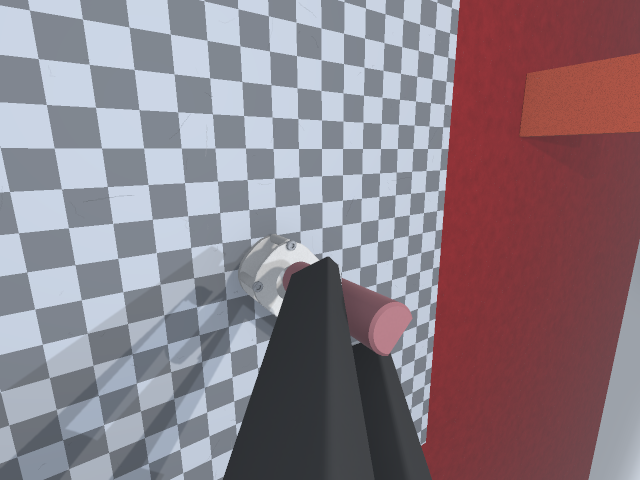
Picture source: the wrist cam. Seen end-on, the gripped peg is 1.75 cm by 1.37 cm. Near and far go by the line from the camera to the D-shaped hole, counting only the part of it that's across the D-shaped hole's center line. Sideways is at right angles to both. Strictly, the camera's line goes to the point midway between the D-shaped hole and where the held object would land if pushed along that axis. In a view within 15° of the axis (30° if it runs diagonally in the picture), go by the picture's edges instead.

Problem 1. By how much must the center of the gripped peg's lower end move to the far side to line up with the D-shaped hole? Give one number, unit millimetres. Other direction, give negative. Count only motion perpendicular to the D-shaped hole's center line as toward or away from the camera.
+7.7

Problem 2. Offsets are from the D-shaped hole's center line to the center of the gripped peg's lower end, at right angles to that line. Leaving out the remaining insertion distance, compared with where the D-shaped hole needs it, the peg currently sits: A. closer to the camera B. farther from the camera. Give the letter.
A

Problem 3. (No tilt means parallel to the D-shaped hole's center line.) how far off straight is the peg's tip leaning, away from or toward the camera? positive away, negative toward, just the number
+8°

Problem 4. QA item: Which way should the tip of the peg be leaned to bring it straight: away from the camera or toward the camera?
The tip should be leaned 8° toward the camera.

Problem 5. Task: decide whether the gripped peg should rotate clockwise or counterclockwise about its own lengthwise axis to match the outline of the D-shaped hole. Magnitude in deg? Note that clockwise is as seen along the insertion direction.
2 deg clockwise
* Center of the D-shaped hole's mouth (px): (293, 282)
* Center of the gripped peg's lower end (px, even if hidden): (298, 278)
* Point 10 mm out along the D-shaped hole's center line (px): (303, 288)
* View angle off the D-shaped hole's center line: 36 deg
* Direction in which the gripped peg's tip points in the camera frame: [-0.47, -0.13, 0.87]
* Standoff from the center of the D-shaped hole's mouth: 13.3 mm
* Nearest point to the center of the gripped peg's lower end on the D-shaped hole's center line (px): (306, 290)
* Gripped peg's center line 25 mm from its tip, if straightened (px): (328, 295)
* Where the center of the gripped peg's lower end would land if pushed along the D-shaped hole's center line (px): (285, 271)
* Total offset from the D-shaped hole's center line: 8.3 mm
